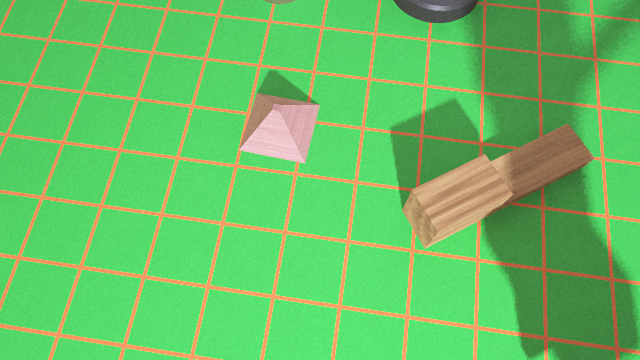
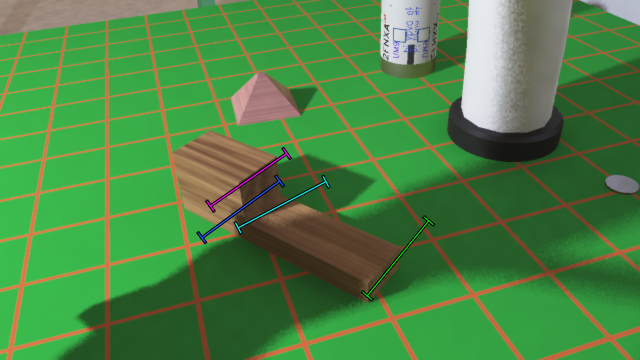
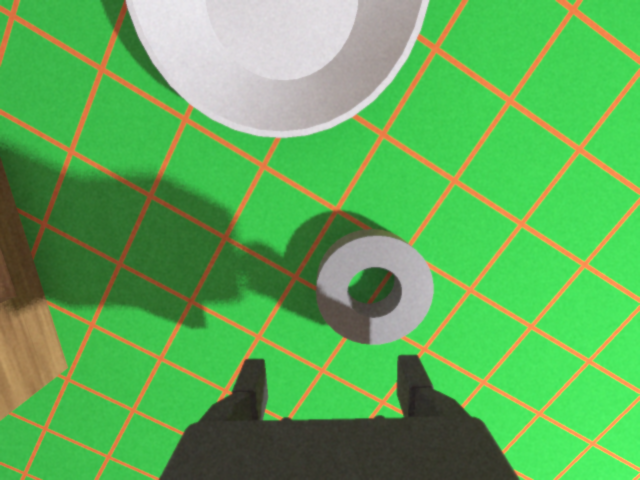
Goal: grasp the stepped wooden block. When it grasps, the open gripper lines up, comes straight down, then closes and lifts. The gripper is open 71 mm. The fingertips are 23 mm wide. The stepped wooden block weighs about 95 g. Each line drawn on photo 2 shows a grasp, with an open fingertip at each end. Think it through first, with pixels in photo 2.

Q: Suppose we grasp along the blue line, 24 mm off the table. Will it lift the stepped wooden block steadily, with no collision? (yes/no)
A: Open fingertips: (201, 237) and (279, 181)
Way in: clear.
The fingers overlap it by 24 mm from their tips.
Width at the pads: 35 mm
Once gripped, the pads press on it head-on.
Weight: about 95 g
Center of mass: (257, 203), 0 mm horizontally from the middle of where it's gripped
The pads can hold that.
Answer: yes
